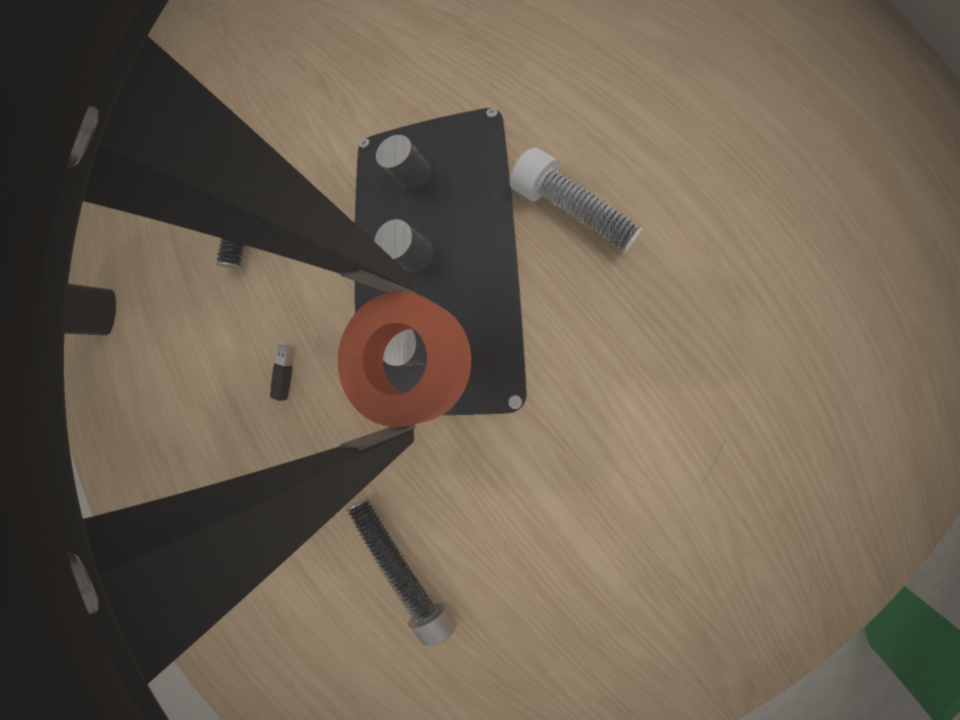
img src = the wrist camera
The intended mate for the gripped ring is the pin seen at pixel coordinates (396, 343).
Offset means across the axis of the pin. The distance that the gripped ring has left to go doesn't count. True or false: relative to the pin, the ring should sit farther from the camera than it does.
True
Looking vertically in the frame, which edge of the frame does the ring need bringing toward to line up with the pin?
The top edge
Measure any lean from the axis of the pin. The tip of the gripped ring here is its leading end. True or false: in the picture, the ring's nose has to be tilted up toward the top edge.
True
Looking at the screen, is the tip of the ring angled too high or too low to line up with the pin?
Too low
